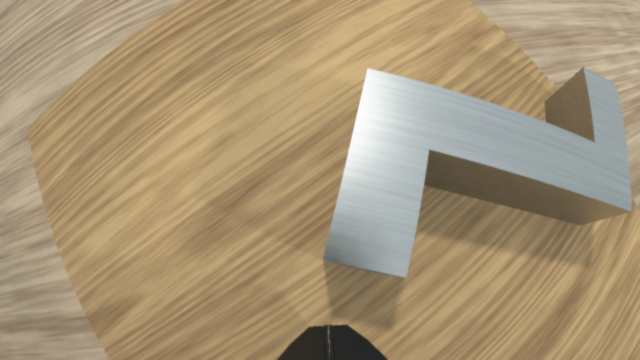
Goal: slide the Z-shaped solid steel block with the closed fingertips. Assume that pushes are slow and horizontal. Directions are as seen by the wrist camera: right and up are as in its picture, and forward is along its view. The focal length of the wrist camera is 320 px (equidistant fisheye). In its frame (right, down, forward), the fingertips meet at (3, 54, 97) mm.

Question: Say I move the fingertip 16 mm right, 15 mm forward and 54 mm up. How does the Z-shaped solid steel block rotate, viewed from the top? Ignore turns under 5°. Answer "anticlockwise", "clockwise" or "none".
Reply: clockwise
